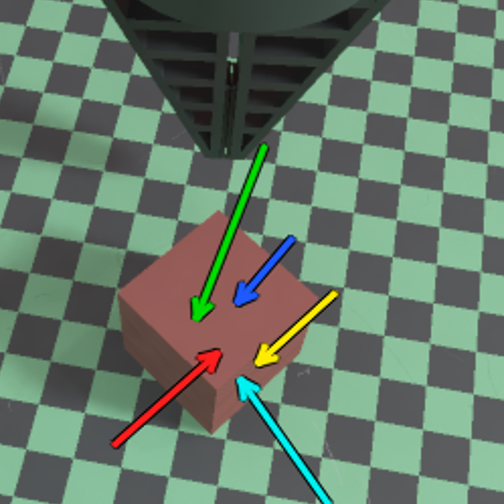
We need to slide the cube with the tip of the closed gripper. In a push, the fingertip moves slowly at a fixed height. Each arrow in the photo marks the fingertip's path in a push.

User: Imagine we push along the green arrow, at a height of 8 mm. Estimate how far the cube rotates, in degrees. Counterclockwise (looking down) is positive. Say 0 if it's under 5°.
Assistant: 28
